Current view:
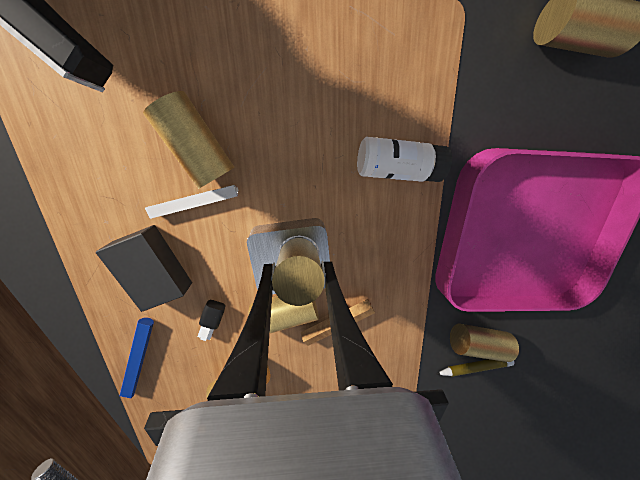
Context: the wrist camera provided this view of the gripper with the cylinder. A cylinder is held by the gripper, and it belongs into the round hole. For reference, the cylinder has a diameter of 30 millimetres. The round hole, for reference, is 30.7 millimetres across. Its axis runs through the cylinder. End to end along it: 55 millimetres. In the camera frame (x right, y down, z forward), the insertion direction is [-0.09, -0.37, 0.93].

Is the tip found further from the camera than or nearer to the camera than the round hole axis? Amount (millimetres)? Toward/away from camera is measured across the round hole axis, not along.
3.2 mm nearer

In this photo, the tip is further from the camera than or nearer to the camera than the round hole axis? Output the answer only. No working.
Nearer

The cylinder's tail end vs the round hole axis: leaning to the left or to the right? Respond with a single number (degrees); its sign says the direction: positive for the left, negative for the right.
1

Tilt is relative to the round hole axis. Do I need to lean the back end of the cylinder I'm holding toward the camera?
No.

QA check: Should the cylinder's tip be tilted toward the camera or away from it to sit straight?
The tip should be tilted 11° toward the camera.
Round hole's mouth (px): (298, 255)
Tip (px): (298, 257)
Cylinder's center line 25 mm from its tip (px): (298, 266)
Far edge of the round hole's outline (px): (299, 272)
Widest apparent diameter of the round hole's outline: 38 px
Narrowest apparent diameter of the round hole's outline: 34 px
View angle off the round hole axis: 25°
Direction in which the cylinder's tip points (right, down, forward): [-0.07, -0.19, 0.98]
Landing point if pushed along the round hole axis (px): (298, 251)
